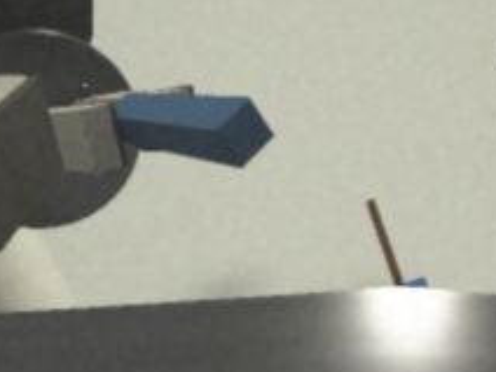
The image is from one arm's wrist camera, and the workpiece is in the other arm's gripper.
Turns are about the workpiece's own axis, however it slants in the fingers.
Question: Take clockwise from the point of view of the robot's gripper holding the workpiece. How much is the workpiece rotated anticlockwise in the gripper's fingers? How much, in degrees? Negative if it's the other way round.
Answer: -28.1
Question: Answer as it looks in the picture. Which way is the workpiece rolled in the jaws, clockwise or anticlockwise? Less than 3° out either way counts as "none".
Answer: Anticlockwise
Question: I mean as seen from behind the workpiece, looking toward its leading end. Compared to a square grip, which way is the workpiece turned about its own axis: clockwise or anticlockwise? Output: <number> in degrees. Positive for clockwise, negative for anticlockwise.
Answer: +28.1
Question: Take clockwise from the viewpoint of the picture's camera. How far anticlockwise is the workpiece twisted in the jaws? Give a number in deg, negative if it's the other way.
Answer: +28.1
